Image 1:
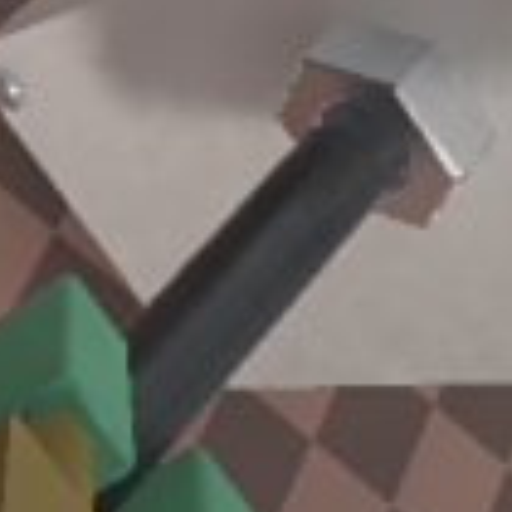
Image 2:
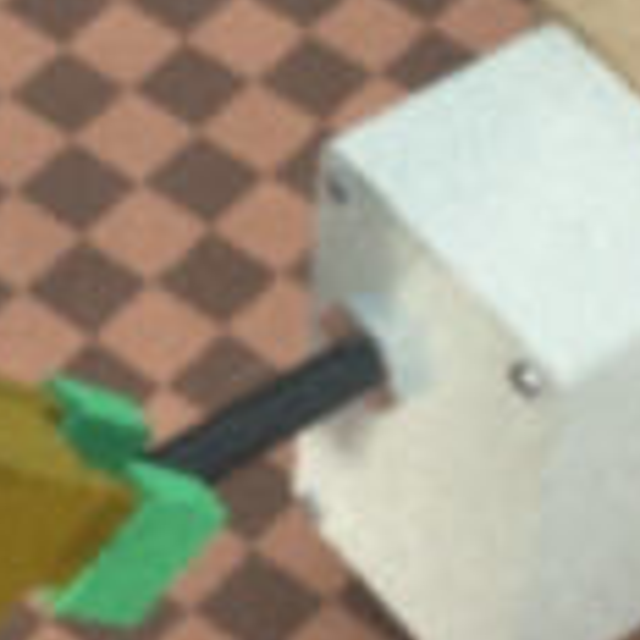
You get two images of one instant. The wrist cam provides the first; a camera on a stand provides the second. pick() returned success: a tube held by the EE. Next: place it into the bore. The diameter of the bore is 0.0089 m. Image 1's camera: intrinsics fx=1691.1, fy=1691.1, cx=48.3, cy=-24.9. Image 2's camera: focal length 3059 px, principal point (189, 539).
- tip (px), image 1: (343, 165)
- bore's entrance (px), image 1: (361, 147)
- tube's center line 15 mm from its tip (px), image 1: (241, 281)
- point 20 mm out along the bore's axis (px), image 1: (225, 302)
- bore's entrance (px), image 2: (357, 361)
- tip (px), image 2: (345, 373)
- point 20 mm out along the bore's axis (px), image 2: (239, 429)
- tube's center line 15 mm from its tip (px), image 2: (257, 423)
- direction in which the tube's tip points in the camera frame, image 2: [0.81, -0.47, 0.34]
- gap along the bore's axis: 2.2 mm
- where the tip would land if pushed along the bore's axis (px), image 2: (358, 365)
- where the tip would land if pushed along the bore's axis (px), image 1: (357, 149)
